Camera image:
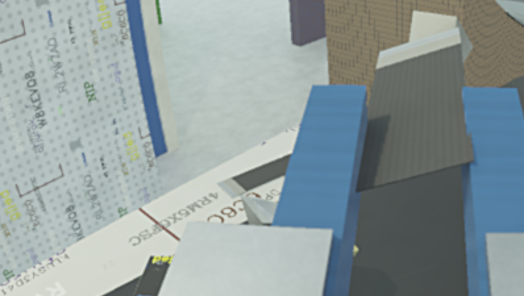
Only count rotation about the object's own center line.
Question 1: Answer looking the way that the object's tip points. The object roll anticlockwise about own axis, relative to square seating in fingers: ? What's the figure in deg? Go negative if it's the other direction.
20

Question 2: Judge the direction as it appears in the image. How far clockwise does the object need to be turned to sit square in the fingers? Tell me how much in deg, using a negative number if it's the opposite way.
20

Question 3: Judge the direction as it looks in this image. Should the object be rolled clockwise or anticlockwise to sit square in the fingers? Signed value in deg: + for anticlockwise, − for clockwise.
-20
